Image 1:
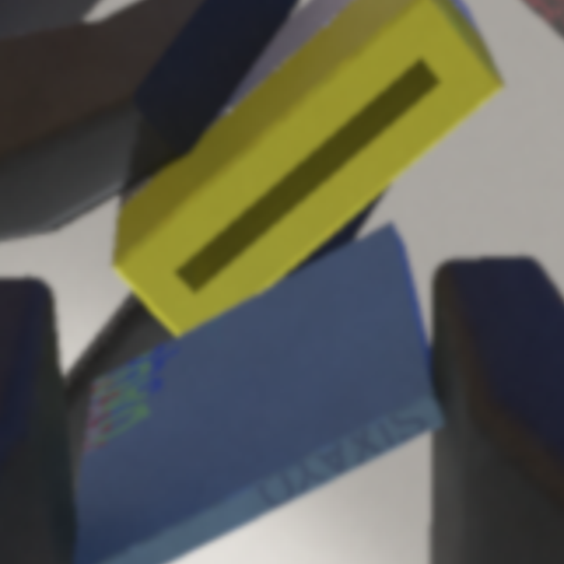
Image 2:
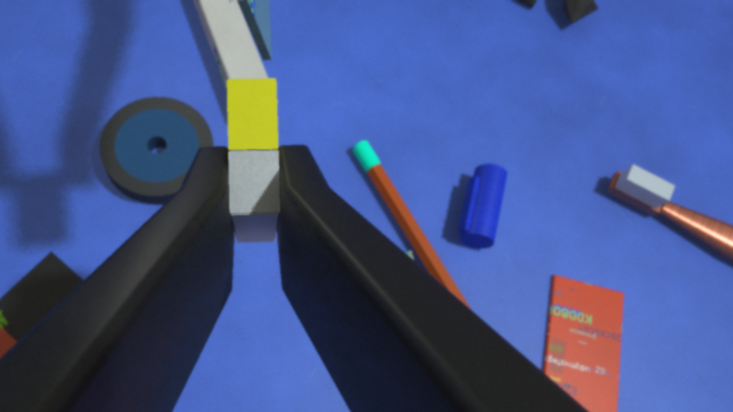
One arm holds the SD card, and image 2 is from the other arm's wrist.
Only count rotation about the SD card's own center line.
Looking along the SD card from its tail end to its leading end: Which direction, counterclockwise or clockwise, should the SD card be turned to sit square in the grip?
Clockwise
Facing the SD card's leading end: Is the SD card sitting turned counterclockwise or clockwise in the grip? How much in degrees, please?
Clockwise, 27°
